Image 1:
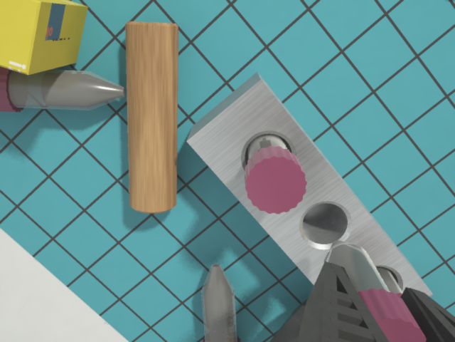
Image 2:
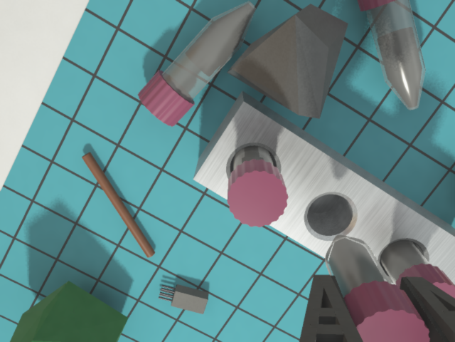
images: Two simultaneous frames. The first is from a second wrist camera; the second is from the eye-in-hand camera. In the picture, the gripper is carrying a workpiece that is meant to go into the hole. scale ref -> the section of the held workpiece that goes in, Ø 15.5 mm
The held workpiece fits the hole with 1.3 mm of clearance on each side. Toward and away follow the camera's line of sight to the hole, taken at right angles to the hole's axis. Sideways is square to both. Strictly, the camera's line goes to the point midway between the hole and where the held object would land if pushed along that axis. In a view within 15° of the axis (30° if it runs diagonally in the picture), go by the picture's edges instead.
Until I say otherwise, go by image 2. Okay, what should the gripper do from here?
It's lined up and straight, so push it straight in.
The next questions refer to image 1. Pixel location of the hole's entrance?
[325, 225]
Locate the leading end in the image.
[337, 245]
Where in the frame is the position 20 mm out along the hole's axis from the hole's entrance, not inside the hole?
[336, 249]
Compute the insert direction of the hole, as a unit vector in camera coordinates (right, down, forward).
[0.01, -0.31, 0.95]
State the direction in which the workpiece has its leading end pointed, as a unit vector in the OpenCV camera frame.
[0.01, -0.31, 0.95]
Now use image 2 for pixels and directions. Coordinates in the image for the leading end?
[339, 239]
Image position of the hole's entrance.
[330, 216]
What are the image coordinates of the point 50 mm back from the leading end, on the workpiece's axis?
[382, 328]
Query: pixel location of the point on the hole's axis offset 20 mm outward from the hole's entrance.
[342, 239]
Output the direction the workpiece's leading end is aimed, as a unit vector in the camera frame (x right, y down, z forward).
[0.01, -0.31, 0.95]
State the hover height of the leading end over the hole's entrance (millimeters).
17.9 mm
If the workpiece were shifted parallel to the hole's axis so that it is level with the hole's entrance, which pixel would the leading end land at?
[329, 218]
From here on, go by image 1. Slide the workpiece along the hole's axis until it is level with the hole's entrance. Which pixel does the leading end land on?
[327, 224]
